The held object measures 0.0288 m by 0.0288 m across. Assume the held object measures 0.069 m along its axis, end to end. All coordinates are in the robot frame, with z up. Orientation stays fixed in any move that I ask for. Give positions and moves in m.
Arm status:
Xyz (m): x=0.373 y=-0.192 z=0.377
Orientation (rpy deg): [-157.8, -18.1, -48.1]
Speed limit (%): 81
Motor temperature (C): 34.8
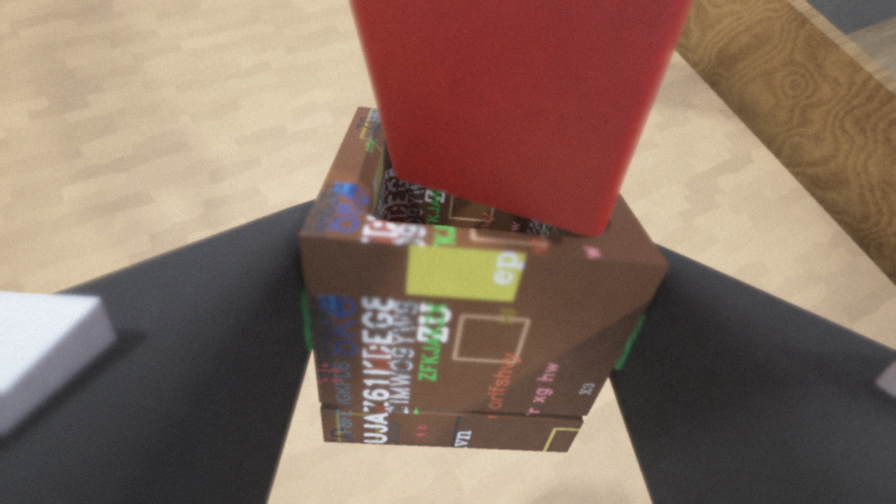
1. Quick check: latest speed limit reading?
81%
